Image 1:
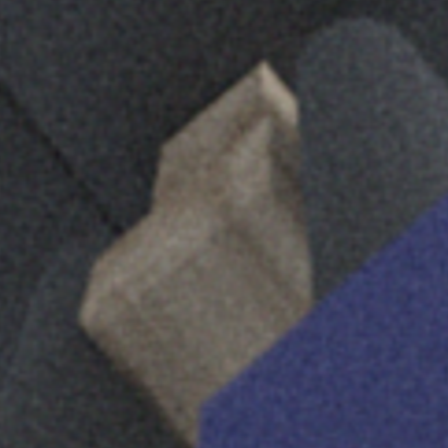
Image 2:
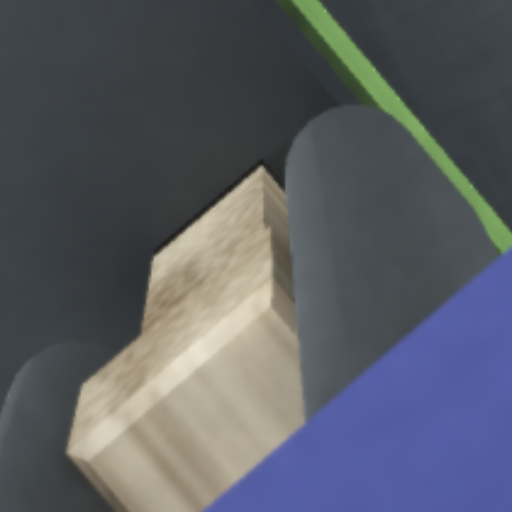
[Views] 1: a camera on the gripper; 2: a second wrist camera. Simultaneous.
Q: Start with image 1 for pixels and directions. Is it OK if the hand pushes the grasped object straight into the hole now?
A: Yes. It's lined up and straight, so guide it straight in.
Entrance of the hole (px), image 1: [255, 148]
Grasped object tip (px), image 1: [255, 154]
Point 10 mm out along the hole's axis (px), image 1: [255, 184]
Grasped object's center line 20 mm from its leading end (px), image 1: [254, 233]
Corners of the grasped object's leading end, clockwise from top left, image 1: [163, 146], [263, 62], [346, 162], [246, 247]
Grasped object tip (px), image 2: [253, 266]
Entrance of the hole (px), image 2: [252, 260]
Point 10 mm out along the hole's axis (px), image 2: [253, 299]
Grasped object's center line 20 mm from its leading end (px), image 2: [254, 354]
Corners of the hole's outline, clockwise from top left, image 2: [152, 251], [261, 158], [352, 268], [243, 361]
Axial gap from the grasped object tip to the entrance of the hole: 1.8 mm
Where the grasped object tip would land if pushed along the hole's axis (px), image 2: [253, 259]
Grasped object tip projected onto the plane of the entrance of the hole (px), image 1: [255, 148]
